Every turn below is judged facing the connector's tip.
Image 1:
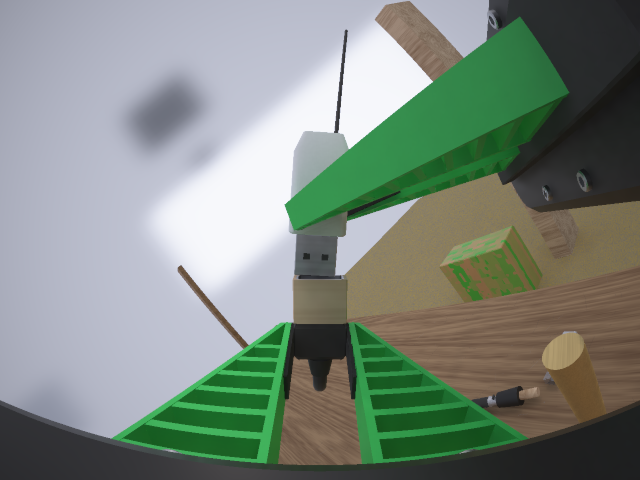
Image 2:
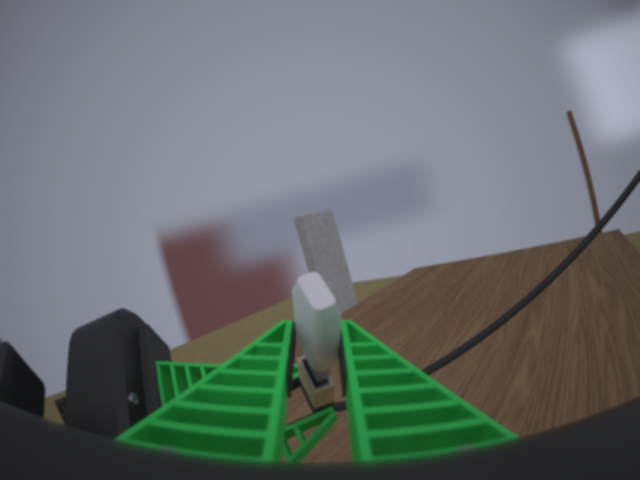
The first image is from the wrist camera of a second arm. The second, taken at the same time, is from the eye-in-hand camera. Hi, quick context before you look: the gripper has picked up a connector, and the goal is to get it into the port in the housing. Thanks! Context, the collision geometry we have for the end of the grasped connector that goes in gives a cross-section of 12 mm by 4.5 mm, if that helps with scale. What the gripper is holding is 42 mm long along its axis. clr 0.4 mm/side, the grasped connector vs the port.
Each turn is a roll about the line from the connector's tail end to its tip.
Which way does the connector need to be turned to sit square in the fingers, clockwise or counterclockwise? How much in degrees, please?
Counterclockwise, 25°

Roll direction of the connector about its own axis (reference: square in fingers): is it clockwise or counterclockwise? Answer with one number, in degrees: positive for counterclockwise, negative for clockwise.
-25

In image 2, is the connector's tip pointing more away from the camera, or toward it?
Away
